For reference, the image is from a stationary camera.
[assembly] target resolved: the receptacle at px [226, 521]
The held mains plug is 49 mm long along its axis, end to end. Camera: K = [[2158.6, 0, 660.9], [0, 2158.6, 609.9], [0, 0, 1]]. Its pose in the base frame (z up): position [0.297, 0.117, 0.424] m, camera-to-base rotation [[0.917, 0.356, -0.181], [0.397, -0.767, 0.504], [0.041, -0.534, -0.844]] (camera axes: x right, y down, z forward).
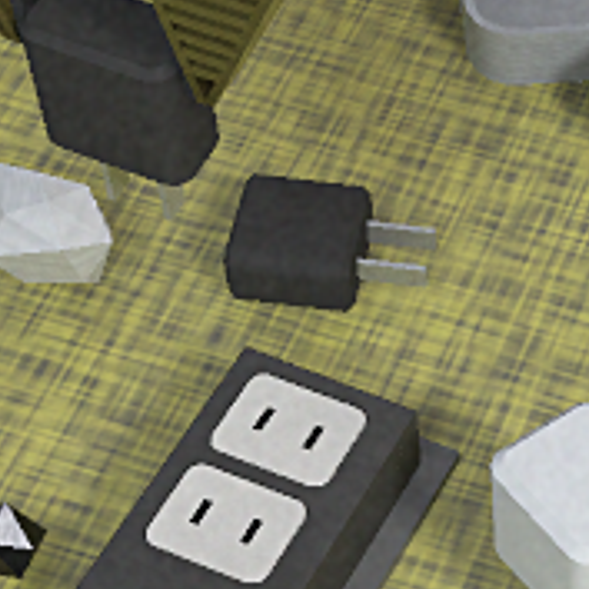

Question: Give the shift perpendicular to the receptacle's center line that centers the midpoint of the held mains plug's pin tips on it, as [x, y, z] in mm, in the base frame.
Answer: [21.8, -24.4, 0.0]
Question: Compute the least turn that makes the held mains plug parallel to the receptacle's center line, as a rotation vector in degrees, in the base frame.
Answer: [-1, -2, 0]
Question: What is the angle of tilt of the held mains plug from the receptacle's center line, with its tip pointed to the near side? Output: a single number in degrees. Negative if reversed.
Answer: -2
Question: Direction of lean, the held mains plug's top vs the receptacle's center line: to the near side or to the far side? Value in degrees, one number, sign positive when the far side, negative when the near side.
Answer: -2
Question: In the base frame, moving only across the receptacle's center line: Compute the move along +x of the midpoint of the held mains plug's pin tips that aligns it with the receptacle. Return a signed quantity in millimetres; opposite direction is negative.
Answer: 21.8
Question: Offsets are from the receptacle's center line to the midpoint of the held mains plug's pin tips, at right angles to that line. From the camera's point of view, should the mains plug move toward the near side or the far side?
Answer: Toward the near side.
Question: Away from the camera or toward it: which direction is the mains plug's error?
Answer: Away from the camera.
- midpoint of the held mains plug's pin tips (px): (147, 200)
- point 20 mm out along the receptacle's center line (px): (214, 468)
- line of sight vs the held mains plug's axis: 42°
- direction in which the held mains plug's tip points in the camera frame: [-0.06, 0.50, 0.86]
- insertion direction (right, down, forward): [-0.04, 0.53, 0.84]
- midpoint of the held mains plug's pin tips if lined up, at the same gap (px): (180, 320)
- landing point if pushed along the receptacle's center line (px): (195, 409)
